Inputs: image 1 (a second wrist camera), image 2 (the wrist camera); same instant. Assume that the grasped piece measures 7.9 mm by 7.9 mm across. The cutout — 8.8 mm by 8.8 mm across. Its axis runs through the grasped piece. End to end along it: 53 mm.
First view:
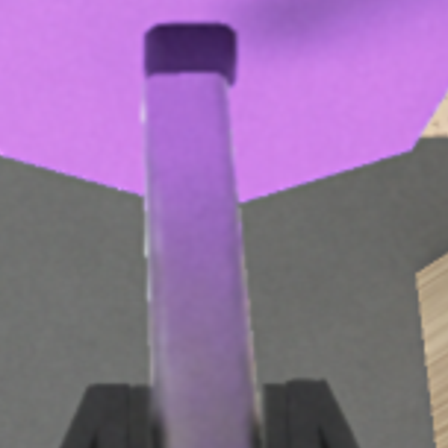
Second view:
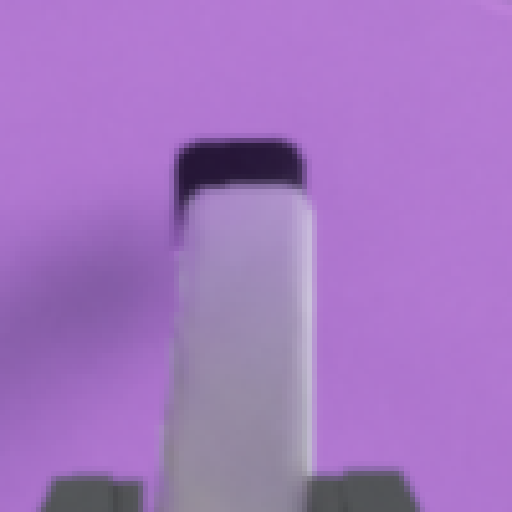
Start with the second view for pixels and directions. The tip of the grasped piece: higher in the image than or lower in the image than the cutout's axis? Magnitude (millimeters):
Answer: Lower, 0.7 mm
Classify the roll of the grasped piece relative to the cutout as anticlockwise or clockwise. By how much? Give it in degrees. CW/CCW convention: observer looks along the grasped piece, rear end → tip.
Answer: 0°
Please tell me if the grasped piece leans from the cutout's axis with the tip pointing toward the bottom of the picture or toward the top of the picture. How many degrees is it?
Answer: Up, 6°
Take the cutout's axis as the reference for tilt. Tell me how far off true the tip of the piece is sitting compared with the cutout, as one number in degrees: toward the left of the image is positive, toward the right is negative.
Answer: -2°
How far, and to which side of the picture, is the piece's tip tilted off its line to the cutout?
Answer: 2° to the right
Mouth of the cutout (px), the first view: (191, 59)
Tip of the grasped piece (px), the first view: (184, 106)
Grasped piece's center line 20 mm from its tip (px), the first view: (193, 247)
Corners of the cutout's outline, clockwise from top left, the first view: (143, 23), (237, 22), (237, 93), (145, 94)
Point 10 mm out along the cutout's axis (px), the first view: (190, 130)
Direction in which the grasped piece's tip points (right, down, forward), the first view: [-0.06, -0.50, 0.87]
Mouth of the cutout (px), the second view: (239, 204)
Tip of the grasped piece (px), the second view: (250, 244)
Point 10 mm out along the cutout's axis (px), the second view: (242, 245)
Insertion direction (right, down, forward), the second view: [-0.02, -0.10, 1.00]
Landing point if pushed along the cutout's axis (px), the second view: (247, 214)
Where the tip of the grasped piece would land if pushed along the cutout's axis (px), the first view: (185, 53)
